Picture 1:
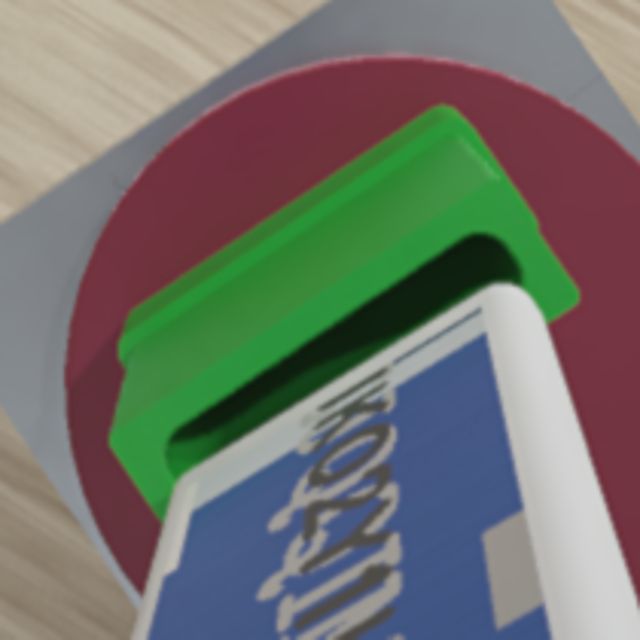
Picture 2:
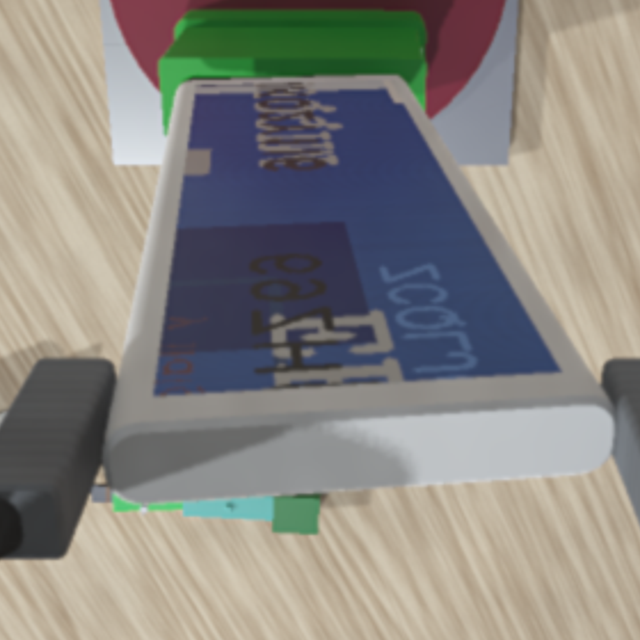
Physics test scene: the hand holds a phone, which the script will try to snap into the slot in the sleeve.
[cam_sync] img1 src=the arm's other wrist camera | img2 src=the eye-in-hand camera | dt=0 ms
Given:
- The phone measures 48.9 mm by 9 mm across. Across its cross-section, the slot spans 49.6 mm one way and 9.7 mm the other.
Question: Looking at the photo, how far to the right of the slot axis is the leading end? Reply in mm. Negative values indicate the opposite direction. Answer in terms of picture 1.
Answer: 0

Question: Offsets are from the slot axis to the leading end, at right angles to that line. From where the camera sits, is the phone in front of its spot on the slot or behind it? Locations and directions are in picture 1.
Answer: behind

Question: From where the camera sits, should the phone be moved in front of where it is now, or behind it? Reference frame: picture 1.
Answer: in front

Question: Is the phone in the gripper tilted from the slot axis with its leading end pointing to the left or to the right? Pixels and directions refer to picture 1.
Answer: Right

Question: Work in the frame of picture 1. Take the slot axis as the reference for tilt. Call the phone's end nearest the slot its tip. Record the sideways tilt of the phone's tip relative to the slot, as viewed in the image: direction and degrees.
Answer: Right, 6°

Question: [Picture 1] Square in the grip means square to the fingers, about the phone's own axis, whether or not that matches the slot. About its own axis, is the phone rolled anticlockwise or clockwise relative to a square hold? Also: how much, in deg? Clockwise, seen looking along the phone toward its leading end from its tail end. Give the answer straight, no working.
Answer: 0 deg

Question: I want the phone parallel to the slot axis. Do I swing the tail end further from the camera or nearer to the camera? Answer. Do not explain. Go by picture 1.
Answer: Nearer

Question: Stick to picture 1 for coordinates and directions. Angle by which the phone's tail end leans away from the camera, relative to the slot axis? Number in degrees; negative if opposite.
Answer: +3
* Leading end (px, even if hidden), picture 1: [354, 412]
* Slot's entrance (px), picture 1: [342, 369]
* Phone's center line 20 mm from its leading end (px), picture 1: [352, 500]
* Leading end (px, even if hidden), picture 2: [293, 97]
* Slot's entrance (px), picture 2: [293, 99]
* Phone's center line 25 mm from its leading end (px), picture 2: [300, 131]
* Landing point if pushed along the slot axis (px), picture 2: [295, 88]
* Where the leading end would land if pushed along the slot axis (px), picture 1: [349, 388]
